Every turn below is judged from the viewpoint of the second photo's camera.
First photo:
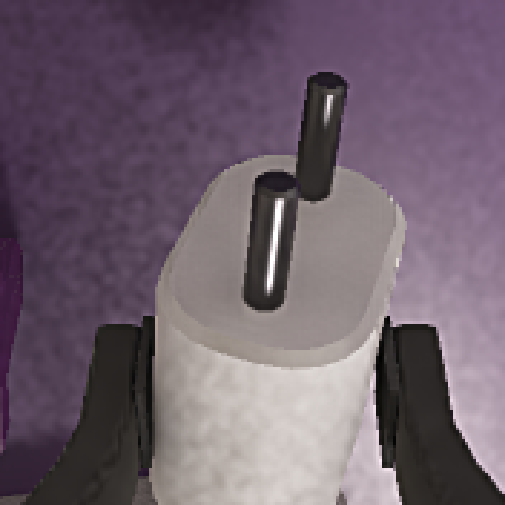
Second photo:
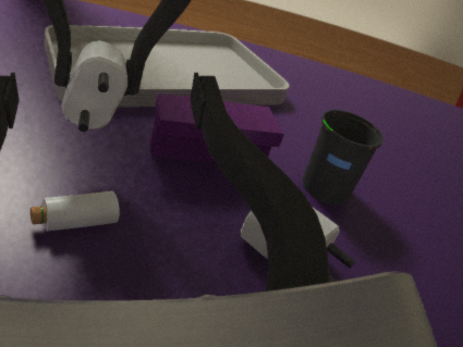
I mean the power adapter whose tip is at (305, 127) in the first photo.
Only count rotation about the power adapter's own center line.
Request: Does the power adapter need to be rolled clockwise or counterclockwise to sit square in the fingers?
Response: counterclockwise

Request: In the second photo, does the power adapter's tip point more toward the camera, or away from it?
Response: toward

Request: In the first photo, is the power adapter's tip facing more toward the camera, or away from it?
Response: toward
